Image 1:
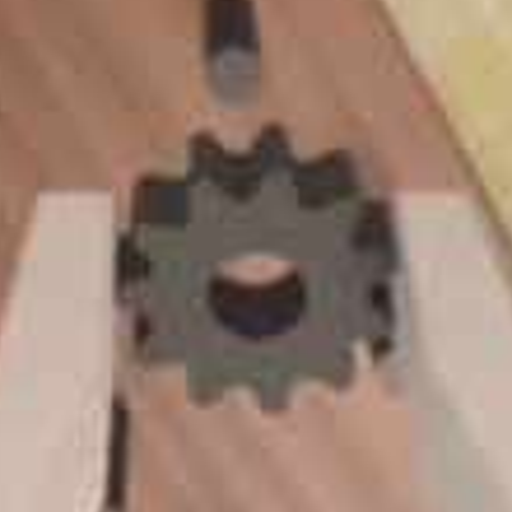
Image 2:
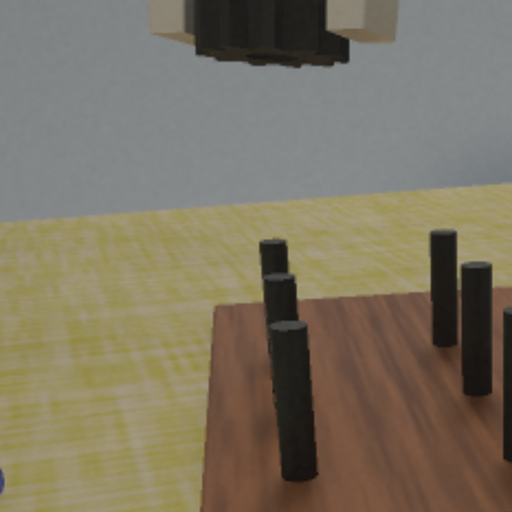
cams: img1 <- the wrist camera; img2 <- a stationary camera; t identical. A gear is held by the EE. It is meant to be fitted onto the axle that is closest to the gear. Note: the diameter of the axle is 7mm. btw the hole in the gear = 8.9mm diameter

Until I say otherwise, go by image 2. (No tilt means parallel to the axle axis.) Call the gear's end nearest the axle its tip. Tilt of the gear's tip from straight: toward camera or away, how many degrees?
Toward, 8.3°
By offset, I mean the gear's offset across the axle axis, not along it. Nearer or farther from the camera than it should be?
farther
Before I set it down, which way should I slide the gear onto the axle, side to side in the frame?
Left
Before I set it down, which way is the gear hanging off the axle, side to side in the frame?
Right
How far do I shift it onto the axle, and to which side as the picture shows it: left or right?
0.9 mm to the left
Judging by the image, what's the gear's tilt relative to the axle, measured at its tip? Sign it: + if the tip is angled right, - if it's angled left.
-4.8°
